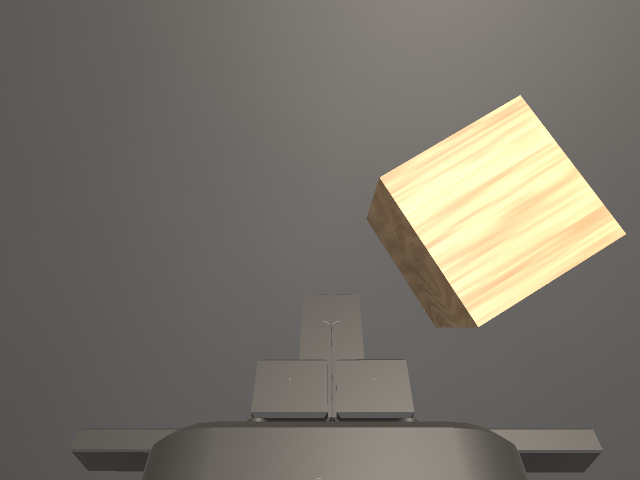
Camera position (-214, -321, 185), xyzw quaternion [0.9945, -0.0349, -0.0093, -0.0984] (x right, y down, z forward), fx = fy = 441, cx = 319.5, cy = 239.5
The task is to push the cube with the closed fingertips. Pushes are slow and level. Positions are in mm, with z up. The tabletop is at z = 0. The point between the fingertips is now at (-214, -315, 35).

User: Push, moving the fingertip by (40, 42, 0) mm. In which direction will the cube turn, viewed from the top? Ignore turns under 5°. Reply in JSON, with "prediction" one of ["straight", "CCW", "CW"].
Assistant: {"prediction": "CW"}

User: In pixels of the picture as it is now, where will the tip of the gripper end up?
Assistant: (436, 183)

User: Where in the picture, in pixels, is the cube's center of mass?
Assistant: (472, 225)

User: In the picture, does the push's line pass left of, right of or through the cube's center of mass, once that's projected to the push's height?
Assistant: Left of it
